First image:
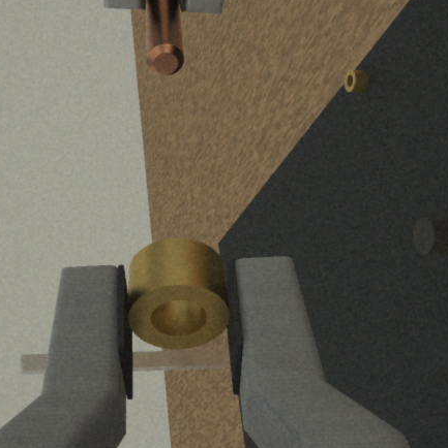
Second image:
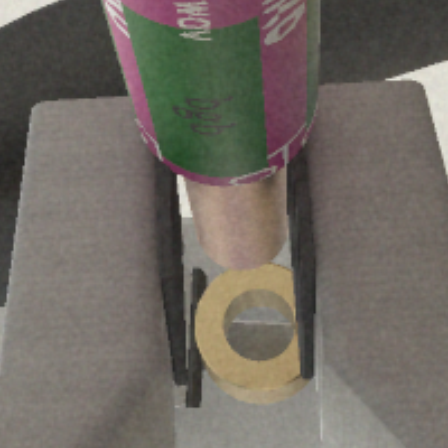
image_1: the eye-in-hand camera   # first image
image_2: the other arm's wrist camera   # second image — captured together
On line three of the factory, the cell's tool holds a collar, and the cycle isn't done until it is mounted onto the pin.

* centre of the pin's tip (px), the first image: x=165, y=63
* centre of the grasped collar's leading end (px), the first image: x=176, y=270
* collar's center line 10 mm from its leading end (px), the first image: x=178, y=314
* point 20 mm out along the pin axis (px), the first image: x=168, y=113
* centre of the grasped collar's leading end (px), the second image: x=259, y=324
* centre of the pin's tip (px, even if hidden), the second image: x=242, y=228
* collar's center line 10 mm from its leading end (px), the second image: x=260, y=339
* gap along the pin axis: 63.0 mm
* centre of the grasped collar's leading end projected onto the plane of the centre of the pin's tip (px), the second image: x=242, y=191
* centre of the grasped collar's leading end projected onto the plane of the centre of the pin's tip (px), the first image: x=165, y=76

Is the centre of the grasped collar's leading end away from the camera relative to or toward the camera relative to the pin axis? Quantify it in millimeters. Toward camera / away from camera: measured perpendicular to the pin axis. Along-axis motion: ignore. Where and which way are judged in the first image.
3.6 mm away

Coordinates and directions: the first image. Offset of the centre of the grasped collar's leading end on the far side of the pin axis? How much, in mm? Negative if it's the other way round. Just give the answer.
3.6
